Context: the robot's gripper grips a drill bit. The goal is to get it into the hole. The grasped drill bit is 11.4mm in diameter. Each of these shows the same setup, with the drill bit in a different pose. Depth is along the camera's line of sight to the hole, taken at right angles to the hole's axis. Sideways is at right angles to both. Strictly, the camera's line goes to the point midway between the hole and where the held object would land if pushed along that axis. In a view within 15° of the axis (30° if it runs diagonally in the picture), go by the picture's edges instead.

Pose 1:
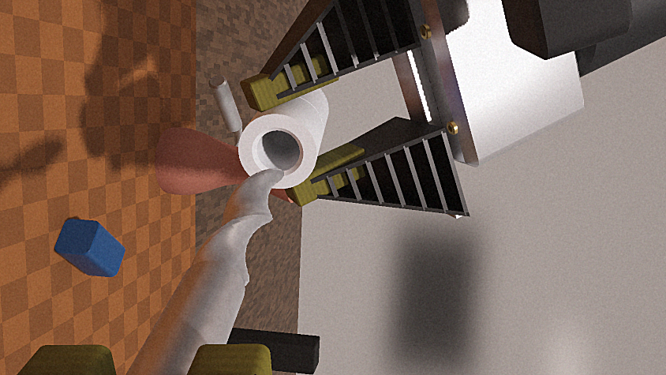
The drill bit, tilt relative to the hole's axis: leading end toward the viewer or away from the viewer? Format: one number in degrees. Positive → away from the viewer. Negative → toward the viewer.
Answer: 0.0
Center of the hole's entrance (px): [277, 152]

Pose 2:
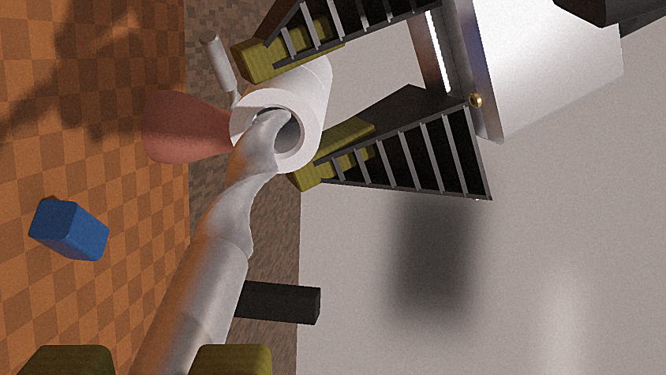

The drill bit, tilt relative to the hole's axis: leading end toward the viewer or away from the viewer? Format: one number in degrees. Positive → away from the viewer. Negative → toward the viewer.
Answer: -6.8
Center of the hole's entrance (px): [275, 132]

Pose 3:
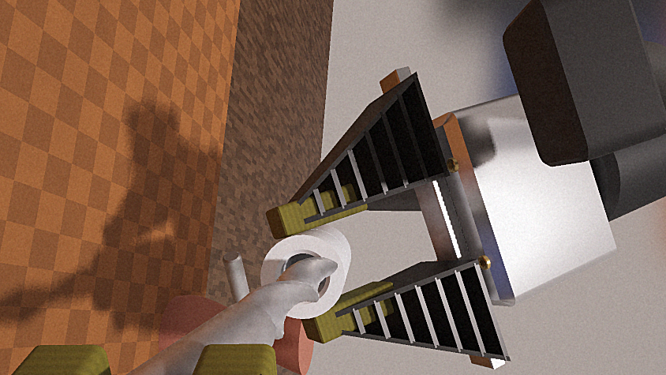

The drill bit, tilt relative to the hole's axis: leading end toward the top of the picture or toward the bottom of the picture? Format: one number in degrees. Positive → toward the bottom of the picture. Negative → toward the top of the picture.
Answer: -4.0
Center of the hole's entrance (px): [302, 277]

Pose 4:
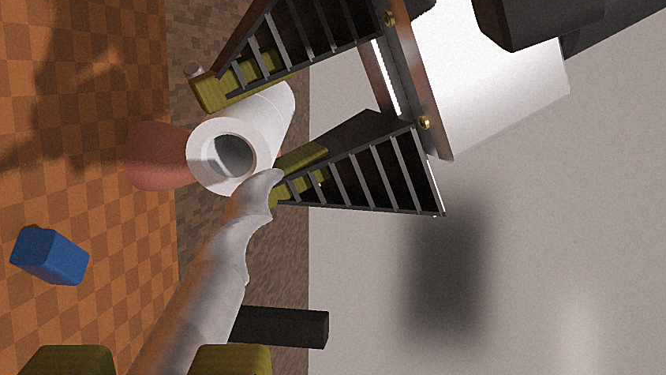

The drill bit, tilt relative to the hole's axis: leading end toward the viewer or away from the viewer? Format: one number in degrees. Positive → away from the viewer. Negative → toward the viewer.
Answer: 2.5
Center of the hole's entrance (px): [228, 158]

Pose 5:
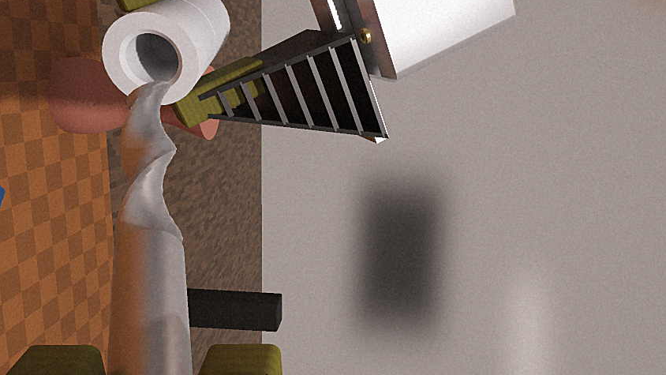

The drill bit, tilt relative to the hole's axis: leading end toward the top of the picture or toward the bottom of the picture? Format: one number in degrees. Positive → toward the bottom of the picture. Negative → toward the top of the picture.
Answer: -13.4
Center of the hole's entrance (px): [151, 60]
